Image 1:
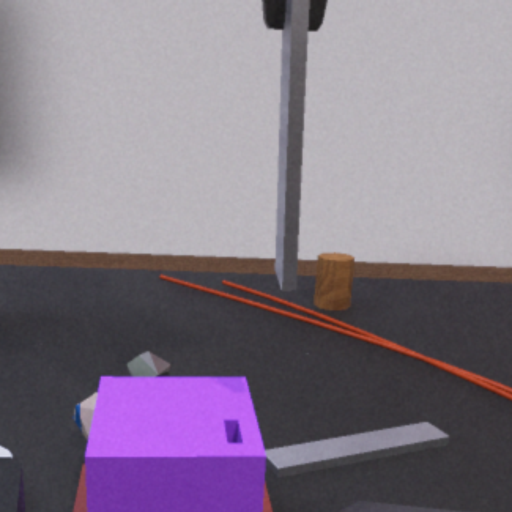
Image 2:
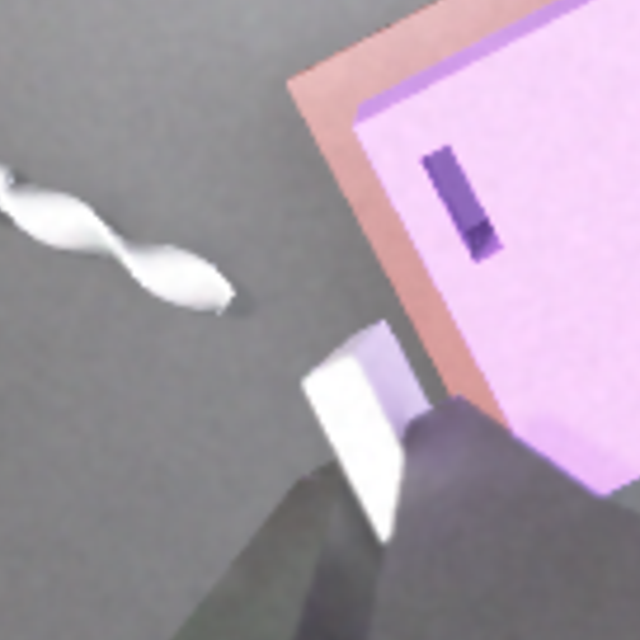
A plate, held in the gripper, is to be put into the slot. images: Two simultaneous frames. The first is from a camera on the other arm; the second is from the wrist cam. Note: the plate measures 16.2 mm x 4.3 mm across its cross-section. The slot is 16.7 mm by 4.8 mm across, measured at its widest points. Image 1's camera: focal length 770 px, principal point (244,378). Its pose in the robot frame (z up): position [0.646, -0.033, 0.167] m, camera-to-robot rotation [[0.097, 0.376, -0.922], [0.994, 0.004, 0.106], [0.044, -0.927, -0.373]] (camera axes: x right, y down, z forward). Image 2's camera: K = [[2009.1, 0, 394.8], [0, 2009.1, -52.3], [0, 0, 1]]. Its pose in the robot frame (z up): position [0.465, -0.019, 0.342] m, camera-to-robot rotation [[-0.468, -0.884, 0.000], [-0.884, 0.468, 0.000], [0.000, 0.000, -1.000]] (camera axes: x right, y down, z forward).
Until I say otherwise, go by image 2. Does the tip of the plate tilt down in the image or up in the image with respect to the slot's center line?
Down
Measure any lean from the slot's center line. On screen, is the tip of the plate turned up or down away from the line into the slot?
down
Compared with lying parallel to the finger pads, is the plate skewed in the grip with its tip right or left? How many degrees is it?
Left, 3°
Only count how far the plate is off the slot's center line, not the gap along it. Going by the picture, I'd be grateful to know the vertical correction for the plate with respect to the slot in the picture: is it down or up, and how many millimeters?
Up, 15.8 mm
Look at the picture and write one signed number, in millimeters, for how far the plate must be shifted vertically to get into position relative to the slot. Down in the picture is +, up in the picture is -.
-15.8 mm
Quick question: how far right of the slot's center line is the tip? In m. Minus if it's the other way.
-0.0087
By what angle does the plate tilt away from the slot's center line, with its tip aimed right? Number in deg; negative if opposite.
1
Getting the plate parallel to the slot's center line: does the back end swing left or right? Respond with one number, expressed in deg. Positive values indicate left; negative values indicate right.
-1
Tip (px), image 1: (285,280)
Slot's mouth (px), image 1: (233,431)
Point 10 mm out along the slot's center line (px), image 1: (234,402)
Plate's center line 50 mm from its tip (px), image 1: (291,110)
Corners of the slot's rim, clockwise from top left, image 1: (223,420), (238,420), (243,443), (227,443)
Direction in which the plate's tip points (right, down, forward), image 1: [-0.01, 0.86, 0.51]
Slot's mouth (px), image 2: (461,203)
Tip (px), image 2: (400,390)
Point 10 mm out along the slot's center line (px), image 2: (464,213)
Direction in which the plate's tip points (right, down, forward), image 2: [0.02, 0.15, 0.99]
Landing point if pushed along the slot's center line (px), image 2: (399,317)
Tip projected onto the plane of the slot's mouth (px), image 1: (276,417)
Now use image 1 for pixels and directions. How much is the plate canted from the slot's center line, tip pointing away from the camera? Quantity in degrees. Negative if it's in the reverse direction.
9
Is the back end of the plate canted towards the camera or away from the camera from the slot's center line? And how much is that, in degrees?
Towards, 9°
